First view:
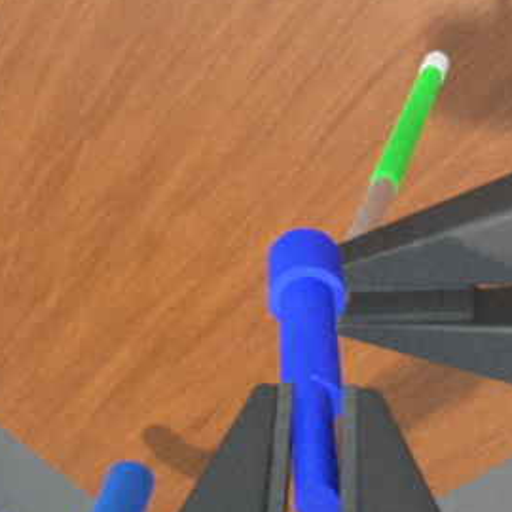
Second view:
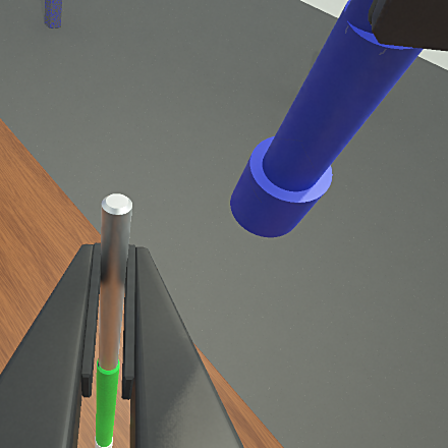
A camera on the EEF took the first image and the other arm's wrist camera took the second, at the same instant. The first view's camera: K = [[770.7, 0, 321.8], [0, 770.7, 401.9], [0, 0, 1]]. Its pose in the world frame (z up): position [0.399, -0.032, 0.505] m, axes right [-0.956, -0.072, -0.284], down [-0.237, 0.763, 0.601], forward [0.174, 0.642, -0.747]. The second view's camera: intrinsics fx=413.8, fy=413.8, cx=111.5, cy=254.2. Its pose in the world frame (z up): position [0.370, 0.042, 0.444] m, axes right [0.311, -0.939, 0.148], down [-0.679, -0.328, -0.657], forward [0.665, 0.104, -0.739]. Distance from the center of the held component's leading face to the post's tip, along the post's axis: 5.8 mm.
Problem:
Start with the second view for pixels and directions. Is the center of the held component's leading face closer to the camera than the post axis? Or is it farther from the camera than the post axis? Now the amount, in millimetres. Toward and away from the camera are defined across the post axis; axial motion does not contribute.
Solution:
Closer, 1.3 mm
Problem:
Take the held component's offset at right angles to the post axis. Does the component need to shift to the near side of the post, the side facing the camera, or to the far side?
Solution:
far
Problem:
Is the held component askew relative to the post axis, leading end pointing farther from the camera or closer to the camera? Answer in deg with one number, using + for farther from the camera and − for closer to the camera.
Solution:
+18
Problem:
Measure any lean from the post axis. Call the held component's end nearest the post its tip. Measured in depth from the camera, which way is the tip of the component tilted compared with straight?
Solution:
Away from the camera
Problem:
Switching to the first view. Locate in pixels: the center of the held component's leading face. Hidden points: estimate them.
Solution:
x=304, y=259
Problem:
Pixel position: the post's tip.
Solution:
x=311, y=353
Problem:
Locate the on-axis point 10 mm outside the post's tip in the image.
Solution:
x=295, y=390
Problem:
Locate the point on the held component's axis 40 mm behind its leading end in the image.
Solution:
x=314, y=442
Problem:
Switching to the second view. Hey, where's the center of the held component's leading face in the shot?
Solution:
x=264, y=207
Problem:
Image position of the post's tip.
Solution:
x=117, y=200
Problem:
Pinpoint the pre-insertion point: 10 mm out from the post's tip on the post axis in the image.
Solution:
x=119, y=154
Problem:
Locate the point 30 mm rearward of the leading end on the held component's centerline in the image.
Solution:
x=369, y=49
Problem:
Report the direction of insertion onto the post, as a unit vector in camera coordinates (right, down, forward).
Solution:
[-0.03, 0.68, 0.74]
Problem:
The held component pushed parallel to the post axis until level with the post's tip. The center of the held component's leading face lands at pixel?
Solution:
x=254, y=233
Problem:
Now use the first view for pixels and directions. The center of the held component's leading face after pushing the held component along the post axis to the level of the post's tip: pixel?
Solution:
x=314, y=239
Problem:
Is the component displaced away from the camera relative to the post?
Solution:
No
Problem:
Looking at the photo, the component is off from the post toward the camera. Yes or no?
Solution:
Yes
